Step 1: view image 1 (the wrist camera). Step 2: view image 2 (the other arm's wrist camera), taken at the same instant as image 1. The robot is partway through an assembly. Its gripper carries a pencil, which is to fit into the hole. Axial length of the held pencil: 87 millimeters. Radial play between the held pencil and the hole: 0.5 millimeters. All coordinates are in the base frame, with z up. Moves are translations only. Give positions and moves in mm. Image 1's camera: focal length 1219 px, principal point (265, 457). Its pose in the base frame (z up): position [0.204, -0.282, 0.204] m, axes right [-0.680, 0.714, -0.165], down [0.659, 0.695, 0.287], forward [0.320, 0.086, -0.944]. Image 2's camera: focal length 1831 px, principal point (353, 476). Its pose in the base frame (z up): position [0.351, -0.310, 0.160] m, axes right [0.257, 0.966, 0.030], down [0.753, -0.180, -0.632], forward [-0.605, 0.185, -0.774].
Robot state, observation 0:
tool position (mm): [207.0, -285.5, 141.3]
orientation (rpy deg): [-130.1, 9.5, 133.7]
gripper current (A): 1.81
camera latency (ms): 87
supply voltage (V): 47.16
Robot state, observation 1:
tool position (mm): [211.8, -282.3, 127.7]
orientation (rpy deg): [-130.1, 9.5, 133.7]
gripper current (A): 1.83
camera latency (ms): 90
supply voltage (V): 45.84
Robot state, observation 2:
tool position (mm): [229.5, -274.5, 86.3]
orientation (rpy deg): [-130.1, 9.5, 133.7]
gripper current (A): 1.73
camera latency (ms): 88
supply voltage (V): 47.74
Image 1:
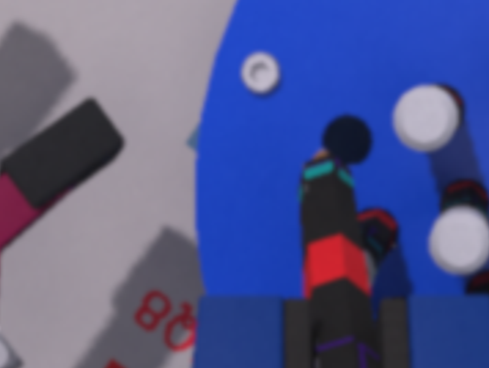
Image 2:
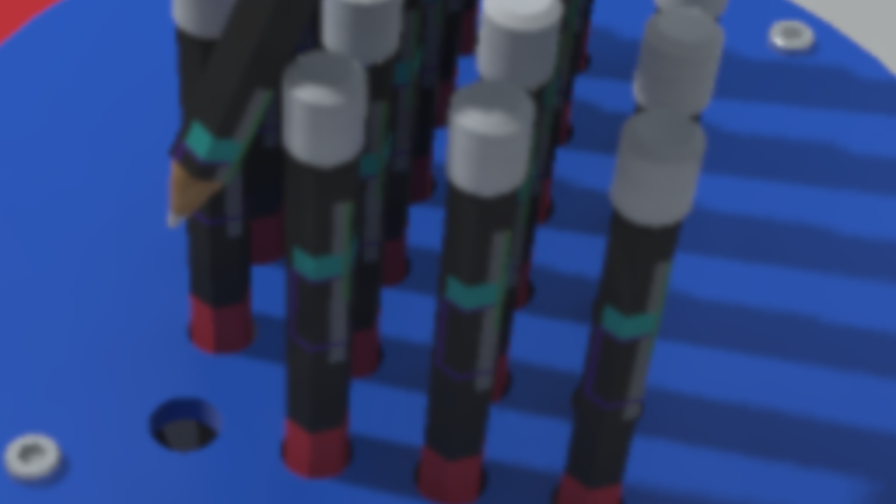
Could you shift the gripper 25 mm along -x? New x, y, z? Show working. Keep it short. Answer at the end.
Now at [229.5, -274.5, 86.3]
Move by [-25.0, 0.0, 0.0]
x: 229.5 - 25.0 = 204.5
y: -274.5 + 0.0 = -274.5
z: 86.3 + 0.0 = 86.3
So: [204.5, -274.5, 86.3]
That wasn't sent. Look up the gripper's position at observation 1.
[211.8, -282.3, 127.7]
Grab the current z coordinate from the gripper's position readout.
86.3
